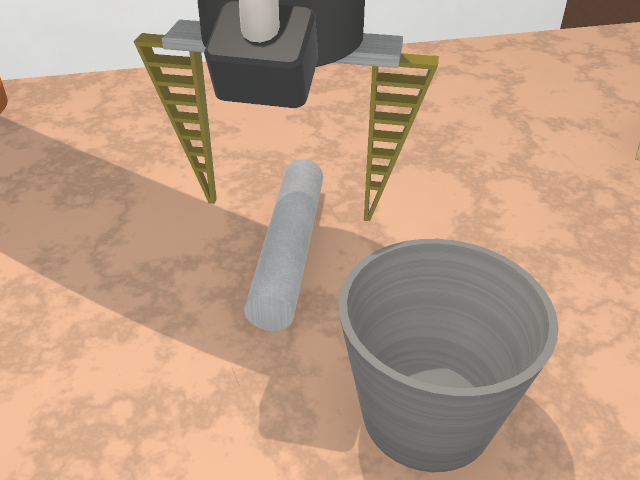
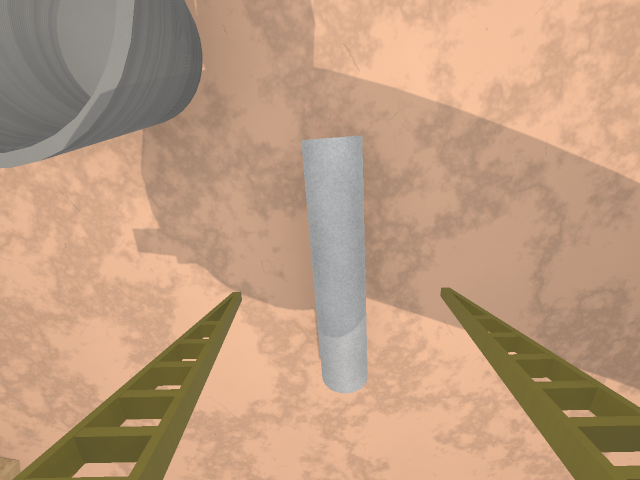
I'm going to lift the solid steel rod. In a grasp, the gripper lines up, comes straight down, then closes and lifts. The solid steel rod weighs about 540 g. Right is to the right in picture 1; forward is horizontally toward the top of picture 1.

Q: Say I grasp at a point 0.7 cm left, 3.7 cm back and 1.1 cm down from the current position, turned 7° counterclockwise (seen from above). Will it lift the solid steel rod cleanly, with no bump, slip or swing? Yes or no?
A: No
